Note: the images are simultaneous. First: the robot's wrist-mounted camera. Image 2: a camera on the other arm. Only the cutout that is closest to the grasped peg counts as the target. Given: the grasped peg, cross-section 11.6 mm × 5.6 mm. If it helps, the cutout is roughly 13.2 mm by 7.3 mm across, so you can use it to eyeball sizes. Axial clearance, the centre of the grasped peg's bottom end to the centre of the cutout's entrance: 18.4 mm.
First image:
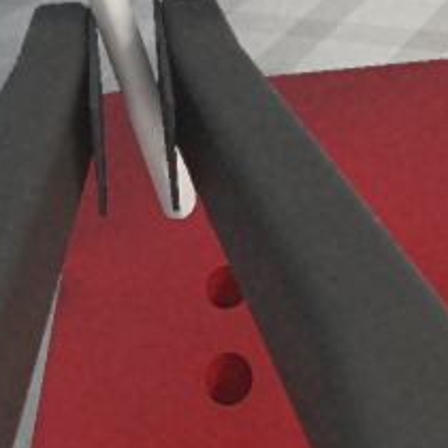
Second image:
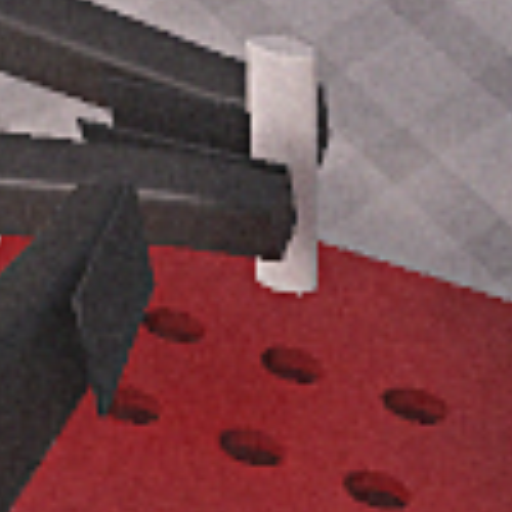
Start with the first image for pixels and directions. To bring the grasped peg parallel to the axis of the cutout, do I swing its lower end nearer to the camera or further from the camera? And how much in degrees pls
0°
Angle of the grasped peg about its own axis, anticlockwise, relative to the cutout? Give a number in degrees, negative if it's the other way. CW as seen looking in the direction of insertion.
5
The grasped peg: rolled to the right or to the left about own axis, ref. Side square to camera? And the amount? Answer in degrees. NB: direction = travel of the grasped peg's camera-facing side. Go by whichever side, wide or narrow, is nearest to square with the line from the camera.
6° left
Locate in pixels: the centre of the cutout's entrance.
x=226, y=286
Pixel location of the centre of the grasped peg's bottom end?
x=179, y=203
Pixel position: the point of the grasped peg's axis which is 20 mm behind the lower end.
x=142, y=96
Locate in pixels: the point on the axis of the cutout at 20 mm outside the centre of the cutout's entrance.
x=214, y=184
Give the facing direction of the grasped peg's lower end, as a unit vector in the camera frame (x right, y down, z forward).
[0.32, 0.83, 0.46]
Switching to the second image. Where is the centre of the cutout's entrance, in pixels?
x=292, y=364
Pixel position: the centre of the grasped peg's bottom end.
x=286, y=282
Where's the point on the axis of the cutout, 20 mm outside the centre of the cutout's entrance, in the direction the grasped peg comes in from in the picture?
x=285, y=306
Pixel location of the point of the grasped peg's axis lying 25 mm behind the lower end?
x=284, y=179
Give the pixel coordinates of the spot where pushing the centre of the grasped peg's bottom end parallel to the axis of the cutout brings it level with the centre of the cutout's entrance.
x=293, y=337
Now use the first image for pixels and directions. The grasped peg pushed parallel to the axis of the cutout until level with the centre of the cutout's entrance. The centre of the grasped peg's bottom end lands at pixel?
x=192, y=297
